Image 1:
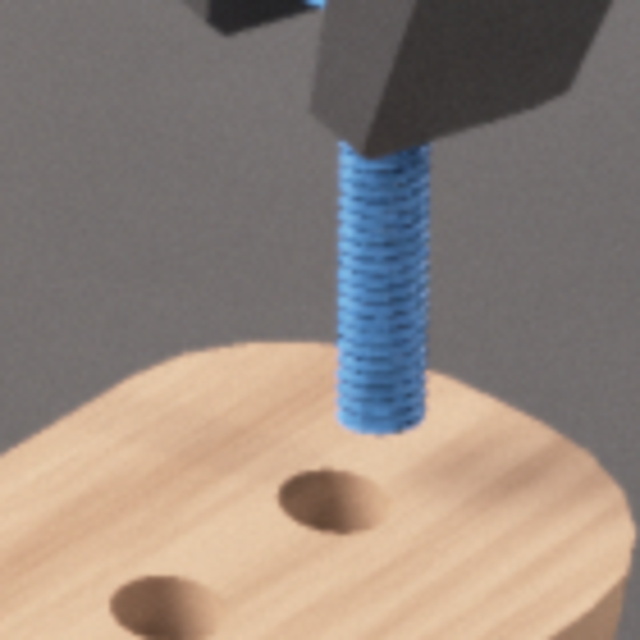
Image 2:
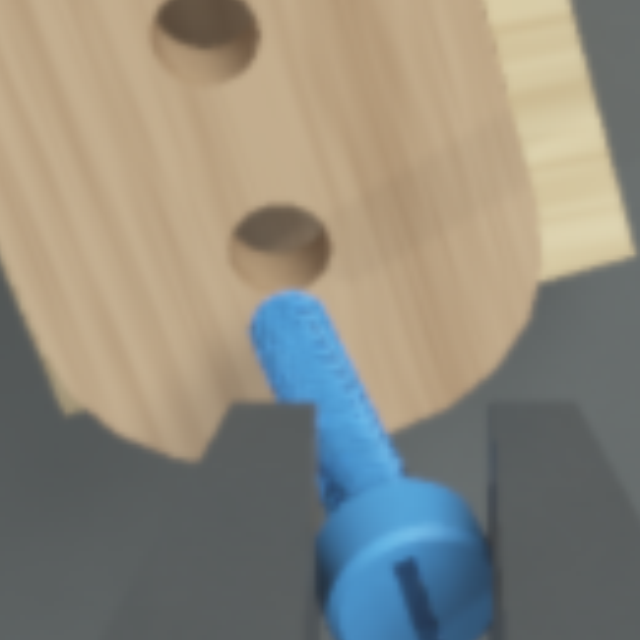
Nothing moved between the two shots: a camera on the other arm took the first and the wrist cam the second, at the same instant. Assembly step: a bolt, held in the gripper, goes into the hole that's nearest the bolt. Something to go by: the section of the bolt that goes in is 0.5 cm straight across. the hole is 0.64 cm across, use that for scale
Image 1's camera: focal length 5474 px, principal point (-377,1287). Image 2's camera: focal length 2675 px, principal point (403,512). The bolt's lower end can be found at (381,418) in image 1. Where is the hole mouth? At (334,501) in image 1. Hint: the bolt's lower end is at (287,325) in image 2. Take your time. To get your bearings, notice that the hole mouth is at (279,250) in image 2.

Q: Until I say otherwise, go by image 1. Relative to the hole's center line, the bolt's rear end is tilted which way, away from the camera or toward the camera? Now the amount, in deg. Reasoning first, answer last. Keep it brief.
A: If it were straight, the bolt would be seen about 58° from end-on
It's seen about 66° from end-on
Its rear end leans 66 - 58 = 8° away from the camera, so its tip points toward the camera
Answer: 8° away
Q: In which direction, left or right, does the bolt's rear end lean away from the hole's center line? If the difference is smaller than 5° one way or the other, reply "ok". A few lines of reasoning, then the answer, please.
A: Tip at (381,418)
10 mm back along its center line: (384,247)
If it were straight, that would be at (404,260)
The difference has a component of 22.4 px left
At about 18.68 px/mm, that's 22.4 / 18.68 = 1.2 mm
Its rear end leans asin(1.2 / 10) = 7° that way, so its tip points right
Answer: left
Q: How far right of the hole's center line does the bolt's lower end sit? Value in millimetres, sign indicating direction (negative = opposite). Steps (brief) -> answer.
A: Tip at (381,418), hole at (334,501)
Gap along the axis ≈ 4.4 mm
Pushed straight in, it lands at (371,486)
Its miss has a component of 34.1 px right
Scale that way ≈ 18.16 px/mm
Offset = 34.1 / 18.16 = 1.9 mm
Answer: 1.9
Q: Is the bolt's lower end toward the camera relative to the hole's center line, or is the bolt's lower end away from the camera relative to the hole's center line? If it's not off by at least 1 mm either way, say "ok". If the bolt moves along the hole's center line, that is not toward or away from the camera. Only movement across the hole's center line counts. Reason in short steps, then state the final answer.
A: Image 1: tip at (381,418), hole at (334,501)
Image 2: tip at (287,325), hole at (279,250)
Let g be the gap along the axis, d the offset away from image 1's camera, and s the offset to the right in image 1
s ≈ 1.9 mm
In image 1 it looks 4.8 mm out along the axis: 0.84 g + 0.55 d = 4.8
In image 2 it looks 0.1 mm across the axis (right is positive): 0.71 d - 0.71 s = 0.1
Solving: g = 4.4 mm, d = 2.0 mm
Answer: away
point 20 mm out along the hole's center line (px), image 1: (380,183)
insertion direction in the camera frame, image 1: [-0.03, 0.74, 0.67]
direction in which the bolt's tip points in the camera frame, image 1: [0.06, 0.84, 0.54]
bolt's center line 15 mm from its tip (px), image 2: (349,458)
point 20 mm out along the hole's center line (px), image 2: (295,426)
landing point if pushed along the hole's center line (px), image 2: (284,288)
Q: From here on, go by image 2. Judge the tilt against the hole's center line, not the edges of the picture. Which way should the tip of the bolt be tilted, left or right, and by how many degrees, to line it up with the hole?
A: Right, 11 degrees
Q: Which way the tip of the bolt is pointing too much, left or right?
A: It points too much to the left.
